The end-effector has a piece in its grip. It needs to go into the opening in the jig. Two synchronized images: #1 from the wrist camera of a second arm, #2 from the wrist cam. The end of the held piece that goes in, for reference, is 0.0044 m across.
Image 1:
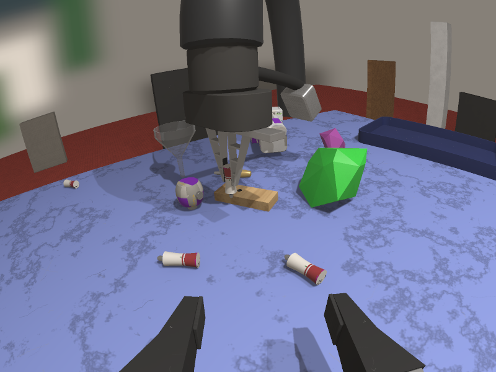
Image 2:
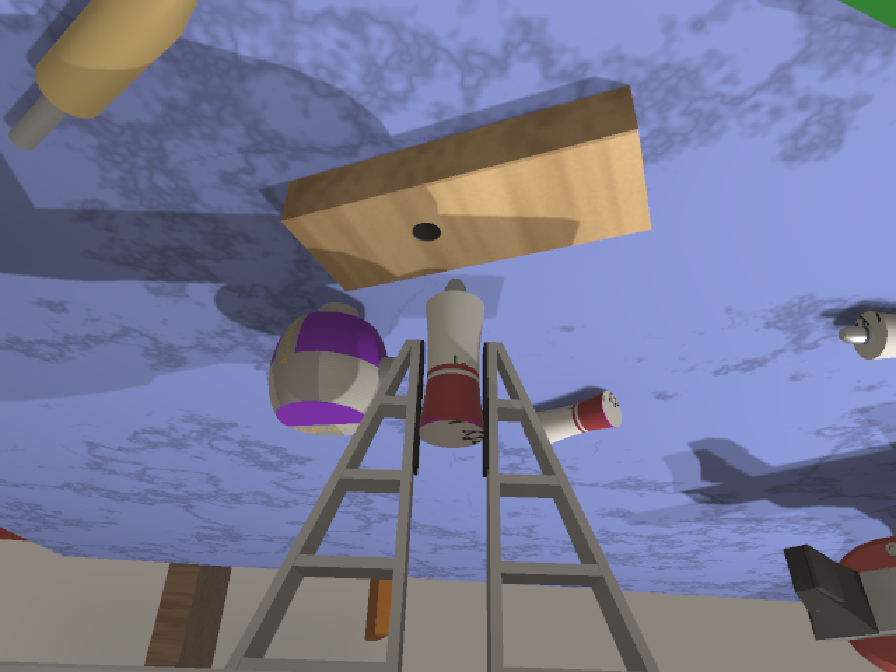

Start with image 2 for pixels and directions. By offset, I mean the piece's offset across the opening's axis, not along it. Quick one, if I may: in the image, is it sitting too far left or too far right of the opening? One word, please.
right

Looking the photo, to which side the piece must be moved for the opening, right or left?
Left

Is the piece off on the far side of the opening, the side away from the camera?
Yes

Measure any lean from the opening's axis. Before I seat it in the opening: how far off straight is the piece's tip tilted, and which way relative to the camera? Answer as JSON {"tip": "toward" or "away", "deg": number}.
{"tip": "away", "deg": 3.1}

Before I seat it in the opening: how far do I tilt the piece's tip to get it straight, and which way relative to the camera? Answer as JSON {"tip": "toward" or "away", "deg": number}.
{"tip": "toward", "deg": 3.1}

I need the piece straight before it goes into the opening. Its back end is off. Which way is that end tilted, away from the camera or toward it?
Toward the camera.
